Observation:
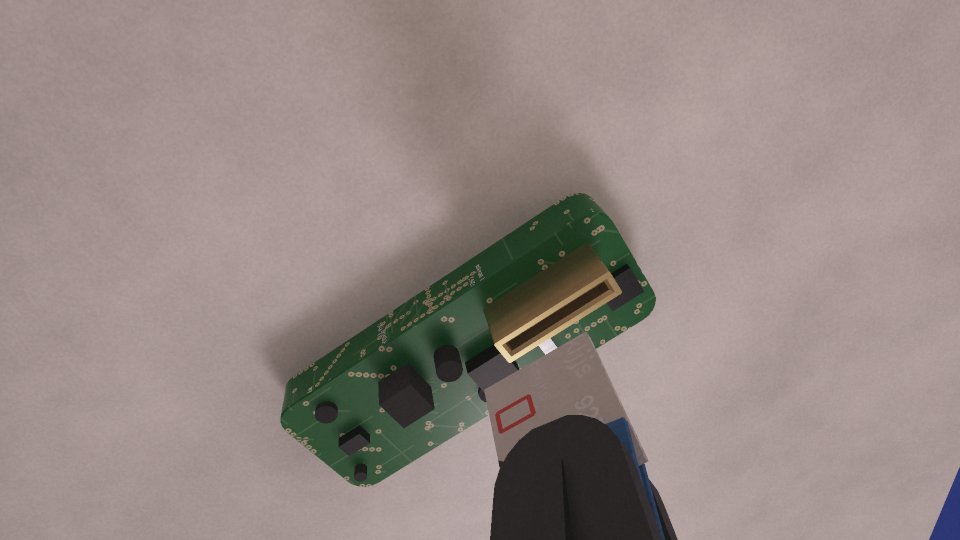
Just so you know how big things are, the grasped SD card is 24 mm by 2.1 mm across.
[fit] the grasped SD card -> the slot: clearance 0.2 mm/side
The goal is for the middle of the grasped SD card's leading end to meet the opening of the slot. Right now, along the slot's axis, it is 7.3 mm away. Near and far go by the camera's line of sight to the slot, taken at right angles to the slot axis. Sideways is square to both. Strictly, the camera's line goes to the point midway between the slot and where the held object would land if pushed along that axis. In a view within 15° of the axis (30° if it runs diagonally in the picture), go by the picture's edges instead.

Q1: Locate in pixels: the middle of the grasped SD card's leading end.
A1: (536, 363)
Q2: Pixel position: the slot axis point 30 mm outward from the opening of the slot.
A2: (608, 416)
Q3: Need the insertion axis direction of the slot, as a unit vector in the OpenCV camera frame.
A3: [-0.17, -0.47, 0.86]
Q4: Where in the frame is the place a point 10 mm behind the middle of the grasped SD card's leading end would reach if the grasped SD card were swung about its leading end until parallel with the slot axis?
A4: (549, 396)
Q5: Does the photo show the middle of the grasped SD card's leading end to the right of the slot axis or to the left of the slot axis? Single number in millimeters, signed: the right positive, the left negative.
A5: -8
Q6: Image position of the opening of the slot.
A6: (558, 318)
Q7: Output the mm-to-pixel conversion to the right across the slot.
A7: 4.8
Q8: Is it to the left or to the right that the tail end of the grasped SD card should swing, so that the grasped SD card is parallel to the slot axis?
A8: Right
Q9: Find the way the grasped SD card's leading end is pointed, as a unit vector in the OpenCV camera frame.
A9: [-0.13, -0.50, 0.86]
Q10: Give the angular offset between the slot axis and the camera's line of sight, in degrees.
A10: 37°
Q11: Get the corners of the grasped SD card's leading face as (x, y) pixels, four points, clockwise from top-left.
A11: (484, 389), (585, 330), (590, 337), (489, 395)
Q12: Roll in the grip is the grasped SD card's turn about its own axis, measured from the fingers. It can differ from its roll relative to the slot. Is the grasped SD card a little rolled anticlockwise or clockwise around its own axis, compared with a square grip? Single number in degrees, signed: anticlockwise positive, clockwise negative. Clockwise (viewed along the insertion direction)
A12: 0
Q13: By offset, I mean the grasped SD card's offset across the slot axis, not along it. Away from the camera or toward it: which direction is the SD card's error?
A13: Away from the camera.
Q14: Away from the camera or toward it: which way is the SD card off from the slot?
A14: away
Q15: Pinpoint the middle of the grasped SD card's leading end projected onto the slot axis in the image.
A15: (568, 338)
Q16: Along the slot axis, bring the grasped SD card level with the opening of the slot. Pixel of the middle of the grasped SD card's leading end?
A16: (527, 342)
